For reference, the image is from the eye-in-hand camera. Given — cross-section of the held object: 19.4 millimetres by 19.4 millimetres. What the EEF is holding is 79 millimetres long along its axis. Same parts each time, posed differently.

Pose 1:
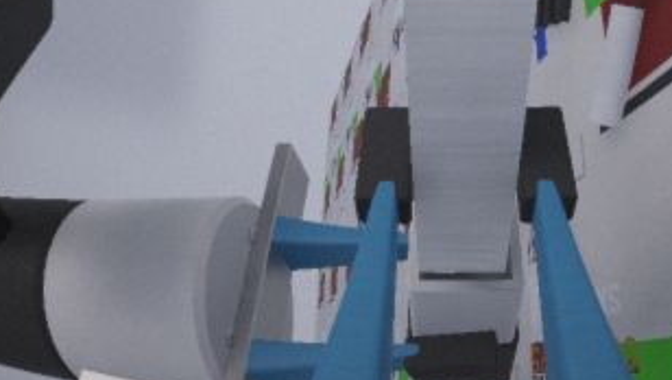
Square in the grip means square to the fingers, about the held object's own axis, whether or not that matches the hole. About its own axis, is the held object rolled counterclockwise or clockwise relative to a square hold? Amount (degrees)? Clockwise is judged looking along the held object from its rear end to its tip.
0.0 degrees
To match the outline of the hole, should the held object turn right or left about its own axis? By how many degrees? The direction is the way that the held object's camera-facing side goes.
0.0 degrees
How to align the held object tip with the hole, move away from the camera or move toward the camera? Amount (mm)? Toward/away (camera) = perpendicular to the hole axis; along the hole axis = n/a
0 mm

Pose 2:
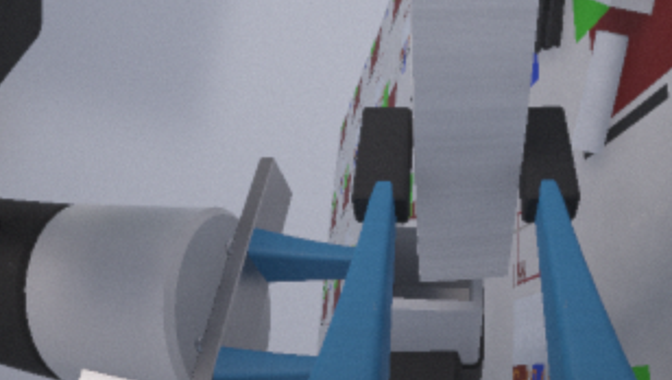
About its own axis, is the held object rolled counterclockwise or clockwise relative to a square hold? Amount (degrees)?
4.1 degrees counterclockwise
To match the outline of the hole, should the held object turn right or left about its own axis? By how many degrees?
6.3 degrees left
